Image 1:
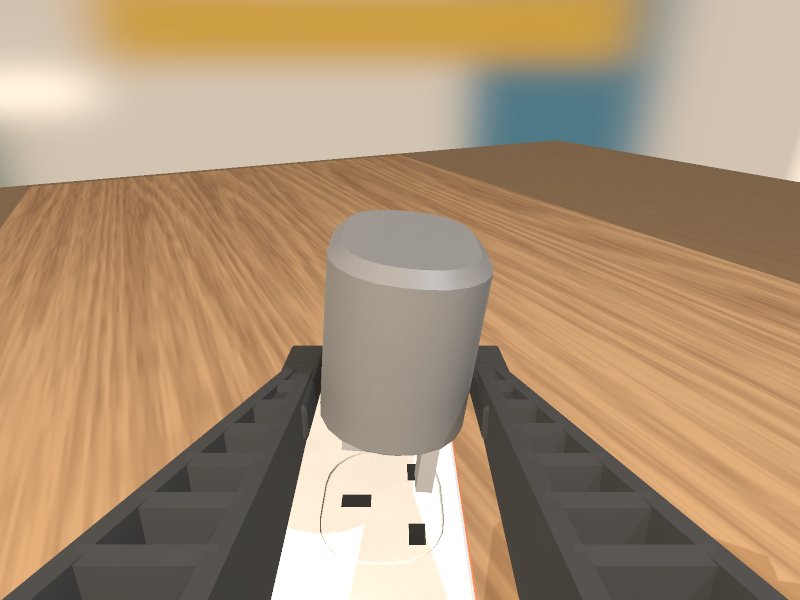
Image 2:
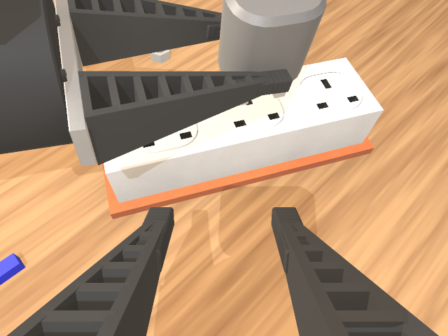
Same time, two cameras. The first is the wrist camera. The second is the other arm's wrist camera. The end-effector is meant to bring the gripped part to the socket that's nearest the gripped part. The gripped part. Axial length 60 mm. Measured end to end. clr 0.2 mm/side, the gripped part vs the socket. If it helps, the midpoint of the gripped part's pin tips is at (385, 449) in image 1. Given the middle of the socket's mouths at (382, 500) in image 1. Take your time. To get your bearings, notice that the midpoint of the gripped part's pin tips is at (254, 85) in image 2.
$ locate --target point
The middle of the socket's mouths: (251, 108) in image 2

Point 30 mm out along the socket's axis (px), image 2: (258, 71)
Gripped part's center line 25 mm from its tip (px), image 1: (394, 371)
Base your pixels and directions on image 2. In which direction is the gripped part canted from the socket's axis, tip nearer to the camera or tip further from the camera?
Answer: Further
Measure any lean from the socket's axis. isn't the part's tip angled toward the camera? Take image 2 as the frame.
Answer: no
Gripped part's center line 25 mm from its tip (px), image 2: (262, 53)
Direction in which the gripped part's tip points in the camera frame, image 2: [-0.08, 0.44, 0.90]
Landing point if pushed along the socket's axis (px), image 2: (250, 110)
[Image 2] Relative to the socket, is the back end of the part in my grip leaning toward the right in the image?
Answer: Yes
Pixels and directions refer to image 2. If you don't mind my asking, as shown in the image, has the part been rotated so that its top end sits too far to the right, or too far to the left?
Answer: Its top end sits 3° too far to the right.
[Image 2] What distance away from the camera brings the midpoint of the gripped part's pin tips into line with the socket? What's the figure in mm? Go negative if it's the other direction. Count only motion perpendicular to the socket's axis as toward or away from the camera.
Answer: +1.5
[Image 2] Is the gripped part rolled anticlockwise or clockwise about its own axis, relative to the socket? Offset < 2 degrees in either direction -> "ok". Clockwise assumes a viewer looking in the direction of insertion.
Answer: ok
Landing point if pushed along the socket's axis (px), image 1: (385, 504)
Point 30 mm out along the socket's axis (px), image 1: (381, 417)
